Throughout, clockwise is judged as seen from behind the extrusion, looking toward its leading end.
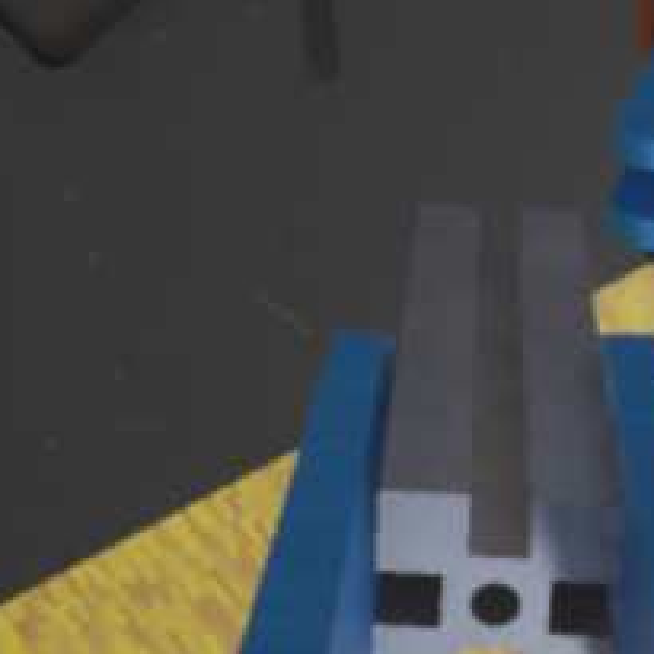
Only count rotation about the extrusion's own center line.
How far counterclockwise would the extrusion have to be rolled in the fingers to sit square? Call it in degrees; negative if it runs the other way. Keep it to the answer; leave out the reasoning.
3.5

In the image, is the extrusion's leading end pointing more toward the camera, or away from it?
away

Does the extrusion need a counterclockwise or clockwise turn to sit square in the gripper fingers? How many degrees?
counterclockwise, 3.5 degrees
